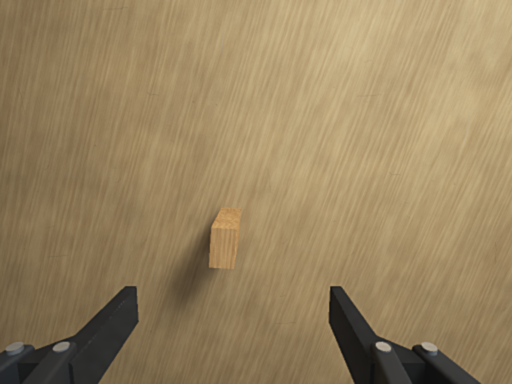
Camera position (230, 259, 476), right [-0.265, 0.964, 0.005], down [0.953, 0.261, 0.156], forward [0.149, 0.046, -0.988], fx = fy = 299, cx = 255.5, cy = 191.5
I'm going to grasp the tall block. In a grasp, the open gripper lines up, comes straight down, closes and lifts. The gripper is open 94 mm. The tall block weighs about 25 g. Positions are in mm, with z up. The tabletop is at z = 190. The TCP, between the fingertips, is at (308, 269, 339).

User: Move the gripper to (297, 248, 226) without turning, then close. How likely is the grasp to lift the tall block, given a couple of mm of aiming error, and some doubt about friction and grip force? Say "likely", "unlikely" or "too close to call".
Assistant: likely
